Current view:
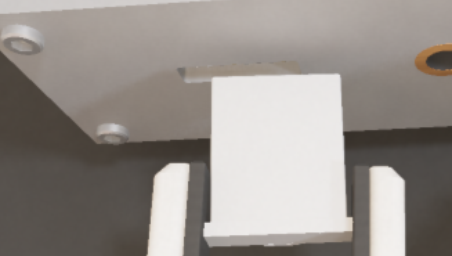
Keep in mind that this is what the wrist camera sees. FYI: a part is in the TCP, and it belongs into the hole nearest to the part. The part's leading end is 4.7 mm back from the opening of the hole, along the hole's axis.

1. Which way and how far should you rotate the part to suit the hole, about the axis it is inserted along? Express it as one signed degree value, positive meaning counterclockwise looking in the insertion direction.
+7°
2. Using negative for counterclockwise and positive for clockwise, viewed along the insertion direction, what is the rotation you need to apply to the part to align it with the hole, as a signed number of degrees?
-7°
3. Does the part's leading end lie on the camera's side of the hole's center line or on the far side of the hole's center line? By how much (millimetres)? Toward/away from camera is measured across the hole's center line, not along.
6.3 mm to the camera's side
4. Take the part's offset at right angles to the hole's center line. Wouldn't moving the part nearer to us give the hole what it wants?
No
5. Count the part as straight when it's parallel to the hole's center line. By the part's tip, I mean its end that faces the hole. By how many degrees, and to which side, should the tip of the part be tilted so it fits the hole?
2° to the right
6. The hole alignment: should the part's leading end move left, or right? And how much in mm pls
5.8 mm left
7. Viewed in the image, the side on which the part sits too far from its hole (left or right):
Right
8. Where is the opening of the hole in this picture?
x=239, y=72
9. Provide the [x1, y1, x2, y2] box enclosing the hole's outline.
[175, 60, 302, 82]
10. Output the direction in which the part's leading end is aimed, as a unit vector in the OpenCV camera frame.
[-0.05, -0.95, 0.30]
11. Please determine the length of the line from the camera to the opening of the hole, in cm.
12.3 cm
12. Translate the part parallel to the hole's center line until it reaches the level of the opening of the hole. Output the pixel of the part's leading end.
x=277, y=53
